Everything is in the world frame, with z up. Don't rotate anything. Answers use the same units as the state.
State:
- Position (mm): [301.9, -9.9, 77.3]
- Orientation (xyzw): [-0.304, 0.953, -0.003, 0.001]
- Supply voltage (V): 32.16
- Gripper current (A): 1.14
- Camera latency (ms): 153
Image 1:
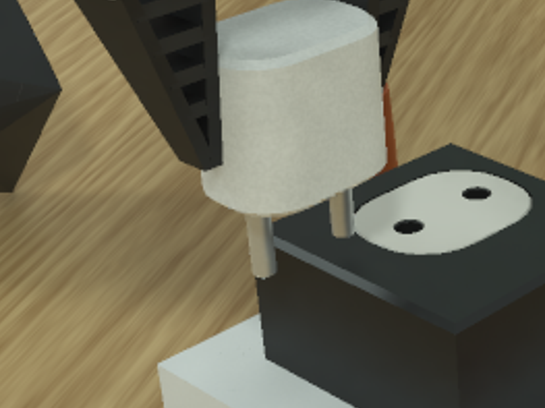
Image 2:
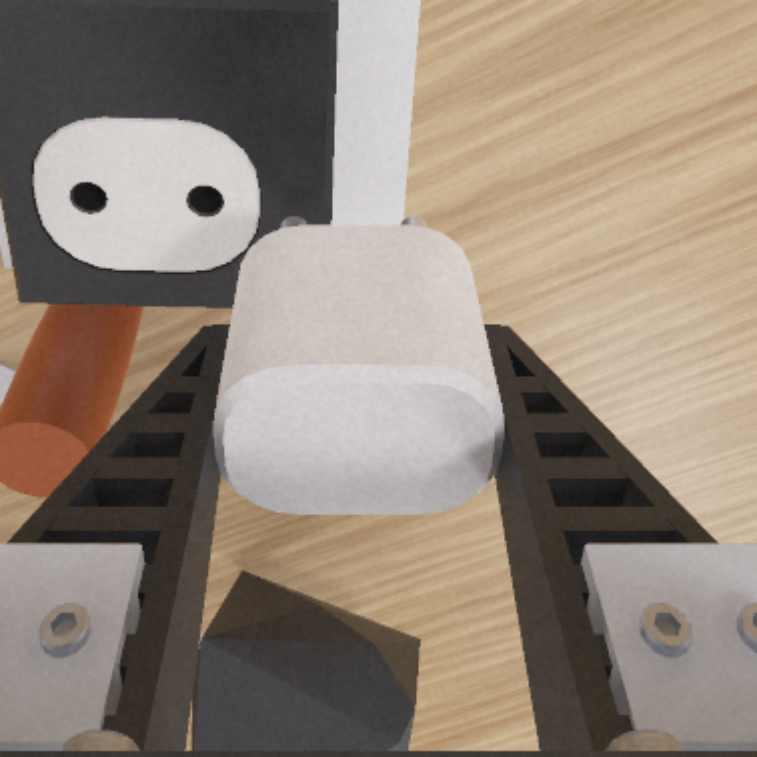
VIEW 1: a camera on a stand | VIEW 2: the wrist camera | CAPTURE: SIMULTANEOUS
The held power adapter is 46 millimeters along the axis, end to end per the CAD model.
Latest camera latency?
153 ms

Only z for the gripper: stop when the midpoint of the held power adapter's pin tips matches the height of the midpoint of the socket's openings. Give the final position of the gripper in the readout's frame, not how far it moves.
[301.9, -9.9, 73.4]
